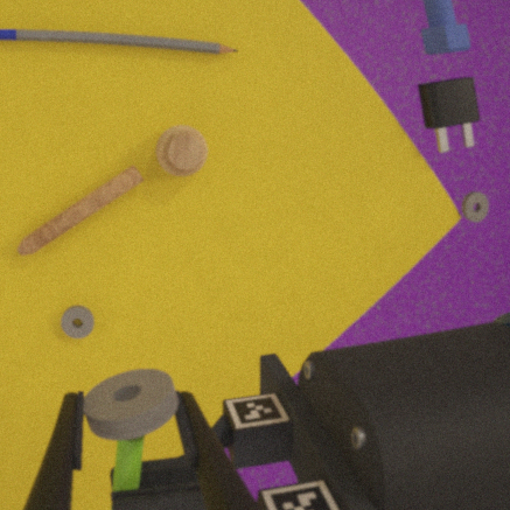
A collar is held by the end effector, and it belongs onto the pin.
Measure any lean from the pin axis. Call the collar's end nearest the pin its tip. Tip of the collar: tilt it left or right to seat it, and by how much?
Left by 20°
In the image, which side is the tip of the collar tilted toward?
Right
